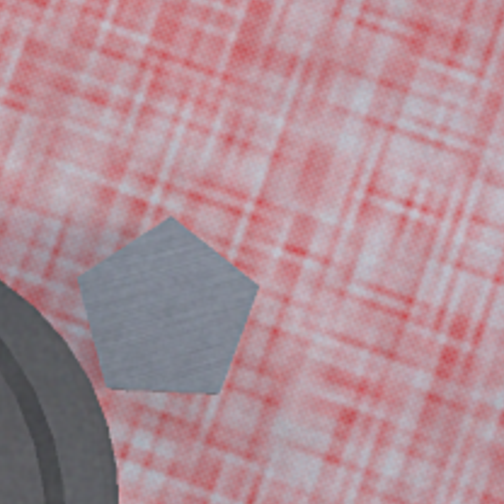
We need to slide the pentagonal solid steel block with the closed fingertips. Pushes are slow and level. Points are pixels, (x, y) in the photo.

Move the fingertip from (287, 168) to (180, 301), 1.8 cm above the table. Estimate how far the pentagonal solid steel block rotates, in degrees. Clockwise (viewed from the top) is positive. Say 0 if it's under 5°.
0
